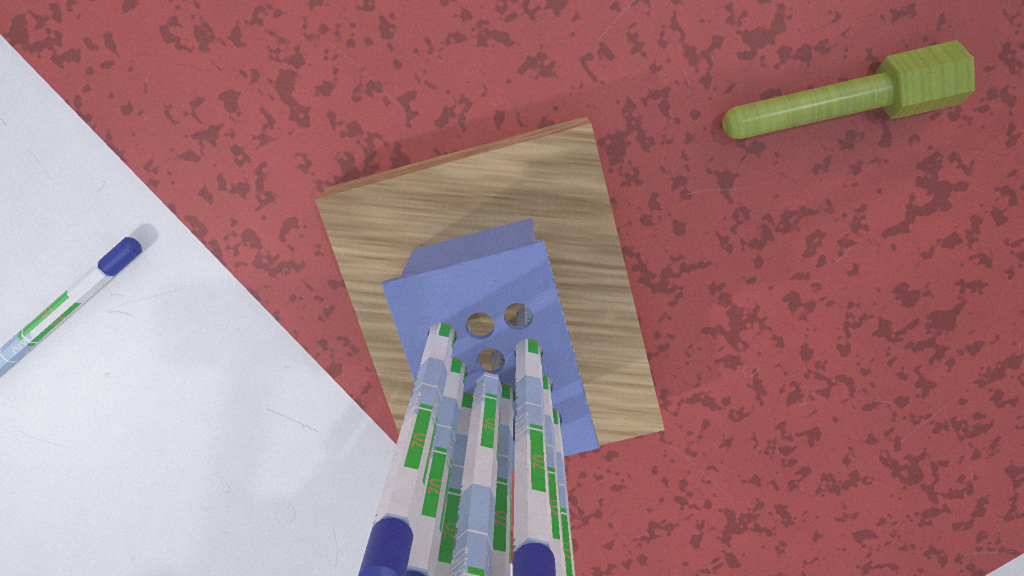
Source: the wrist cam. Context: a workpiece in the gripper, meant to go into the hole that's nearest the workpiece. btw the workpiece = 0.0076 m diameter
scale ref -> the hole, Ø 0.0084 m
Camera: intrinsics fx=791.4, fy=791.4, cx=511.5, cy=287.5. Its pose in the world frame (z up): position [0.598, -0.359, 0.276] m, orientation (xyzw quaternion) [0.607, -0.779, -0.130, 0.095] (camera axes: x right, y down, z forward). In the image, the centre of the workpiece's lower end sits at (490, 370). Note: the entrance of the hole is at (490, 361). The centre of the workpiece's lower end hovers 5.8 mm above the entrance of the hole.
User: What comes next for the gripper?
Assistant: It's lined up and straight, so guide it straight in.
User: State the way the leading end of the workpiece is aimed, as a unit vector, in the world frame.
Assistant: [0.00, 0.00, -1.00]
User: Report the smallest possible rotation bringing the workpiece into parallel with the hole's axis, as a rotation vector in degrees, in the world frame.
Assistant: [0, 0, 0]
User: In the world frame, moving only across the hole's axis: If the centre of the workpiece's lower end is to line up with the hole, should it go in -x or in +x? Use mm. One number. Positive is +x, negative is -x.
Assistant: 0.1
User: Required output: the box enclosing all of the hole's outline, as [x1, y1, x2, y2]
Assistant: [476, 348, 505, 374]
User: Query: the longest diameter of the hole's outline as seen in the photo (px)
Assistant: 29
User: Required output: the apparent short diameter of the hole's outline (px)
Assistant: 26
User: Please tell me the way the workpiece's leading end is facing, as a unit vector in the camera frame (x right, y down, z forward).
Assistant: [0.01, -0.32, 0.95]
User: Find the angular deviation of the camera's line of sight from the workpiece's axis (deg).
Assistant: 24.5
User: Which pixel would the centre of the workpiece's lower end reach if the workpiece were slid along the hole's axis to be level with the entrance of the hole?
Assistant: (490, 361)
